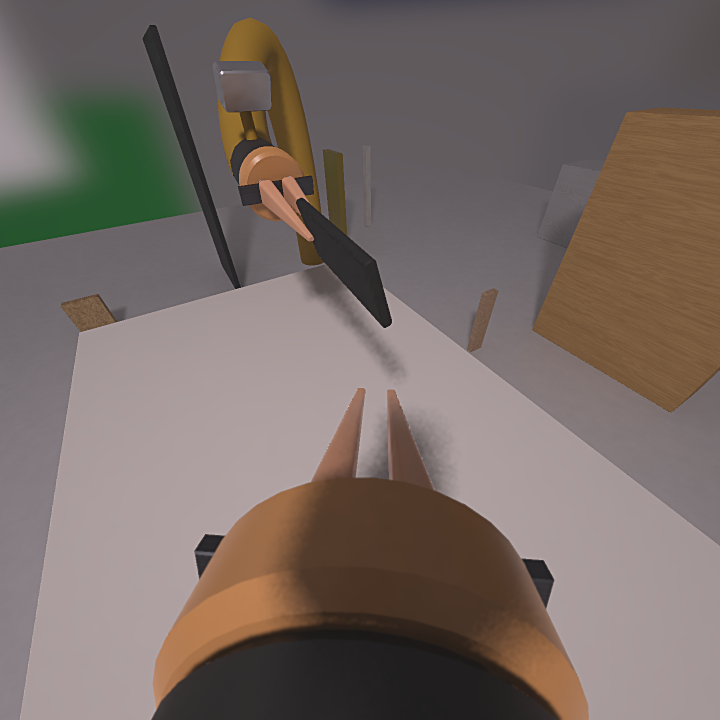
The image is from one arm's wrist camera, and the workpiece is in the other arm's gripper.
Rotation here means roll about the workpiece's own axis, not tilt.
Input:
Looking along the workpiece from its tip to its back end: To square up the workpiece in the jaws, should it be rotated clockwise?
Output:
Yes
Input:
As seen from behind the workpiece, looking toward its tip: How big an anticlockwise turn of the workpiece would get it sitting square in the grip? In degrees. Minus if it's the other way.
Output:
16.8
